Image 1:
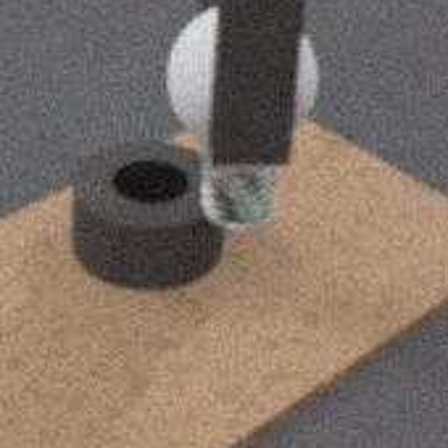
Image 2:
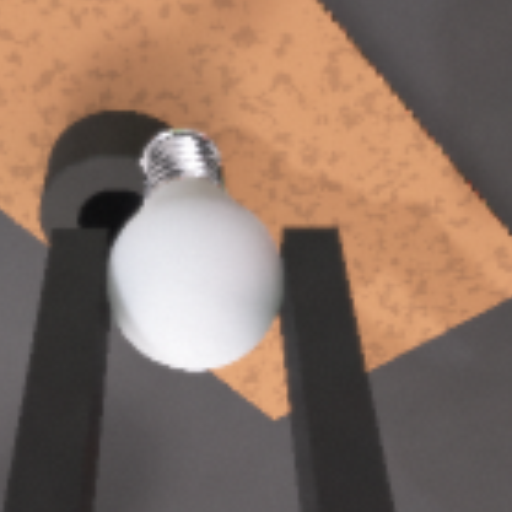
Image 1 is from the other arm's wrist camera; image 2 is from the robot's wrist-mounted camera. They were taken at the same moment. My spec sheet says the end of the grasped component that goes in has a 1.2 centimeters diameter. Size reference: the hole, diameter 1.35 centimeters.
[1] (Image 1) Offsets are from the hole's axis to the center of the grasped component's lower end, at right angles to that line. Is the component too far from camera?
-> No
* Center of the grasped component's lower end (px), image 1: (238, 207)
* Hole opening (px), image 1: (150, 181)
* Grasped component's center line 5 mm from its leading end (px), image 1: (239, 183)
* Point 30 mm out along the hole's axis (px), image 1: (158, 26)
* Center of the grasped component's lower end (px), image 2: (181, 158)
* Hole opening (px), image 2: (118, 221)
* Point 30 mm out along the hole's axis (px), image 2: (106, 358)
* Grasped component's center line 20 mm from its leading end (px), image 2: (191, 249)
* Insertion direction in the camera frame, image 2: [0.01, -0.68, 0.74]
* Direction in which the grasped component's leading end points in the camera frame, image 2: [-0.07, -0.71, 0.70]
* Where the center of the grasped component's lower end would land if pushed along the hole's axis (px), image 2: (181, 150)
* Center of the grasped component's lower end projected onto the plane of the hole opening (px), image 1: (237, 217)

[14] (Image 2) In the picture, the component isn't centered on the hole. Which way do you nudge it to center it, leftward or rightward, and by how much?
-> Leftward, 9.3 mm
